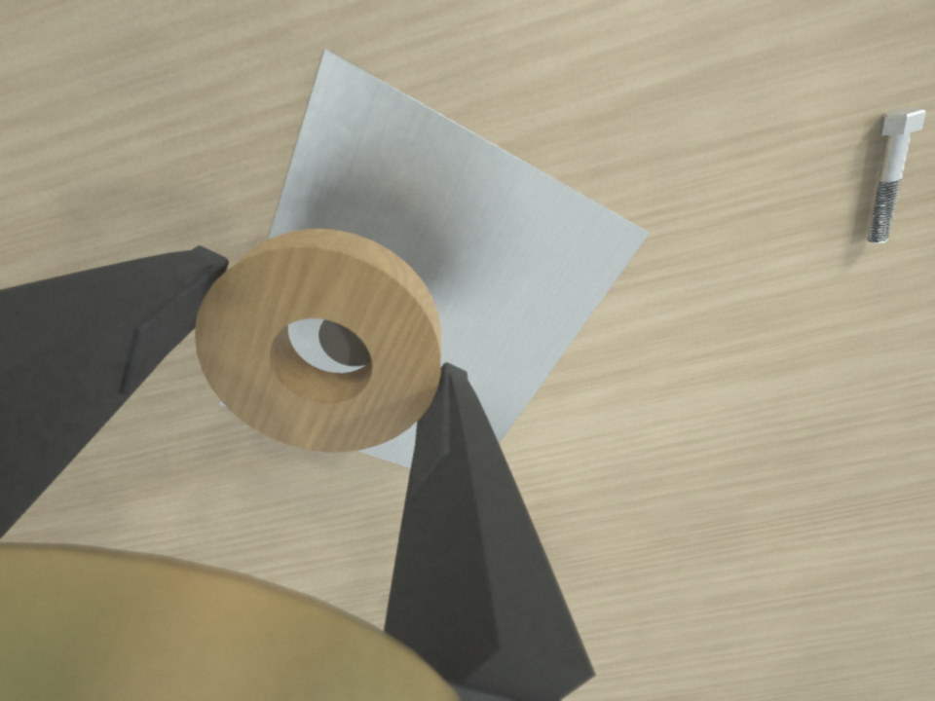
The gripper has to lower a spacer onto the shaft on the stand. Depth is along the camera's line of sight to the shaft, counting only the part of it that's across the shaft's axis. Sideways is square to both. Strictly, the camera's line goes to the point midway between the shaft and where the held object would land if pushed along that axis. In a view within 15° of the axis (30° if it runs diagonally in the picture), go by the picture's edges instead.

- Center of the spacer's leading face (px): [334, 335]
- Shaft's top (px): [351, 339]
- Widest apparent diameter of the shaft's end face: 67 px
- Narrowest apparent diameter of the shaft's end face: 55 px
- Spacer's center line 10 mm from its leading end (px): [325, 356]
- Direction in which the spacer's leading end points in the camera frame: [-0.04, -0.51, 0.86]
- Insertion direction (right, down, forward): [-0.04, -0.51, 0.86]
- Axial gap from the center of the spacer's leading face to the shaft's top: 2 mm
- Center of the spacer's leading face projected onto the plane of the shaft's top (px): [335, 332]
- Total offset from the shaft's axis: 4 mm
